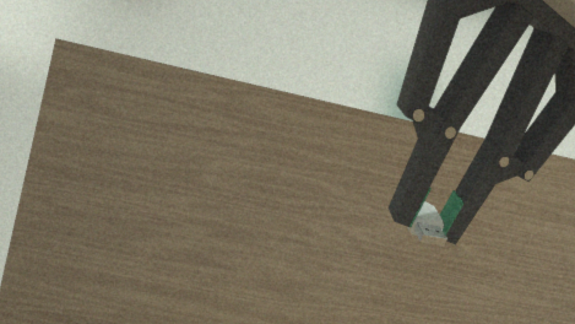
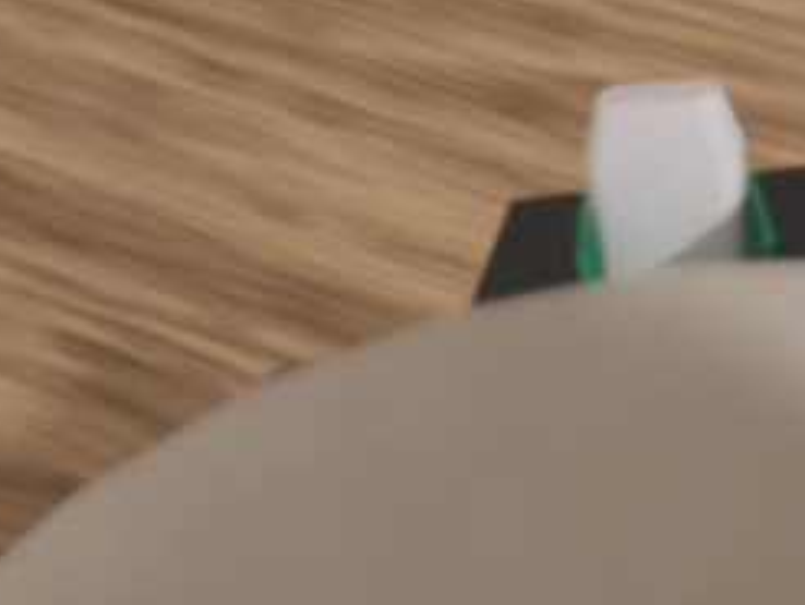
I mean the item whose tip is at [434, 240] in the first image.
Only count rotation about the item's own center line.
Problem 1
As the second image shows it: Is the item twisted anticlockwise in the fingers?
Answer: No
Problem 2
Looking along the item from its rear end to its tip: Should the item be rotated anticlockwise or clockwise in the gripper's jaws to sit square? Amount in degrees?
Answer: Anticlockwise, 10.1°
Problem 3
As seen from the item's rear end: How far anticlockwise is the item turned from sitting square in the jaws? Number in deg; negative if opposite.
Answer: -10.1
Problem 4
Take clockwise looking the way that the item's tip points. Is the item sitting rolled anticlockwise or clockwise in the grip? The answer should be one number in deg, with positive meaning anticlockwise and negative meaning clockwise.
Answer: -10.1
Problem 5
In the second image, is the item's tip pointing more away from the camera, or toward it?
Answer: Away
